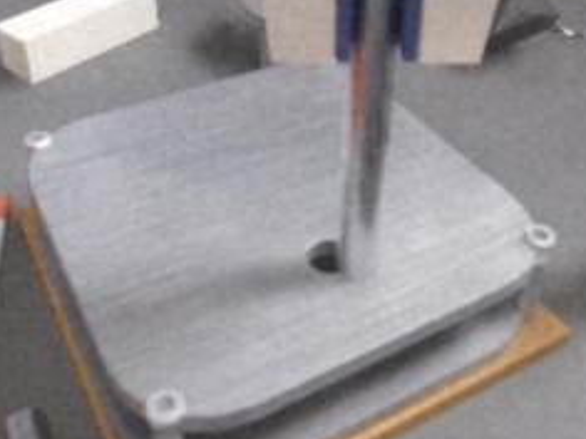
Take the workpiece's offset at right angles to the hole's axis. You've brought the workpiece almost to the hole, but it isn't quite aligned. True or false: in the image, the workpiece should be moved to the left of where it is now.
True

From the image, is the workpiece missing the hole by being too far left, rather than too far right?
No

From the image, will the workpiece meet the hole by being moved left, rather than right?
Yes

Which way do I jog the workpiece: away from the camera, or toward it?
away

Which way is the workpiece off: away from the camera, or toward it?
toward

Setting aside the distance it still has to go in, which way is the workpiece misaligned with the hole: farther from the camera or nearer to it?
Nearer
